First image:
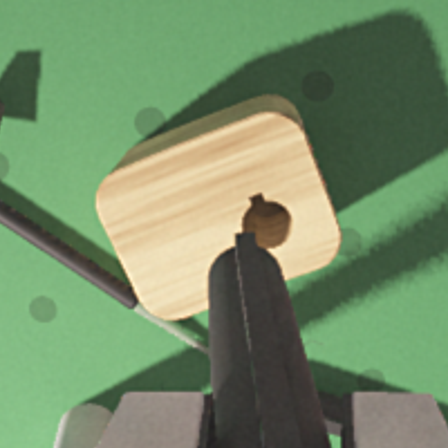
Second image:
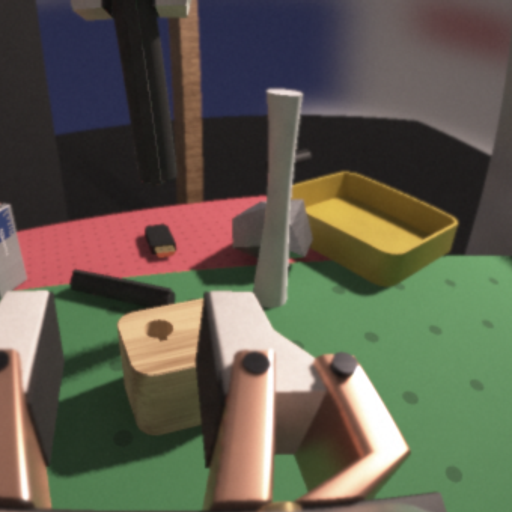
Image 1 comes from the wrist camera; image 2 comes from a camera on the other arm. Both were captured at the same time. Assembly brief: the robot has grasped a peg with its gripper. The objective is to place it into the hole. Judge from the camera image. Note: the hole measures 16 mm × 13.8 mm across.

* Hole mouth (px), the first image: (267, 224)
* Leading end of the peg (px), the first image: (245, 279)
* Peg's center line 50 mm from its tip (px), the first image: (267, 419)
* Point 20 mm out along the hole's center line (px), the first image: (268, 246)
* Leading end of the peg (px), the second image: (158, 177)
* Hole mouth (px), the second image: (158, 328)
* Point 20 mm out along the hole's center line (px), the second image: (156, 292)
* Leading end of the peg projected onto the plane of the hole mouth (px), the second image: (166, 345)
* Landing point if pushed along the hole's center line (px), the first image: (249, 182)
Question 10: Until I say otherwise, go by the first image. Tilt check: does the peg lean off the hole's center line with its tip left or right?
Left
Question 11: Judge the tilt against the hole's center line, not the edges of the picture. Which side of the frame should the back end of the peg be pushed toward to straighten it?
Left
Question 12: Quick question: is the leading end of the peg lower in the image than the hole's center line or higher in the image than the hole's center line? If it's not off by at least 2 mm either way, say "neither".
Higher
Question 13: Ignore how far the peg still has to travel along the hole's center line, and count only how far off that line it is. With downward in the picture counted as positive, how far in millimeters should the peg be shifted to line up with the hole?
+11.7 mm
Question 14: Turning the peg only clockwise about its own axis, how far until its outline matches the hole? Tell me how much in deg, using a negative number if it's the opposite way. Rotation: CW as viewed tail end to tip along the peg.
-20
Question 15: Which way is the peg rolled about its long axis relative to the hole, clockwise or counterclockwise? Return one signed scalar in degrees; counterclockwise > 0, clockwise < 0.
-20
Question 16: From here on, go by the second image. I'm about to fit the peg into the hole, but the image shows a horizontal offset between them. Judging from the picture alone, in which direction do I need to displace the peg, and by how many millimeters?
Left, 3.2 mm.
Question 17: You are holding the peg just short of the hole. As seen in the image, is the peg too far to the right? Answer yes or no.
Yes
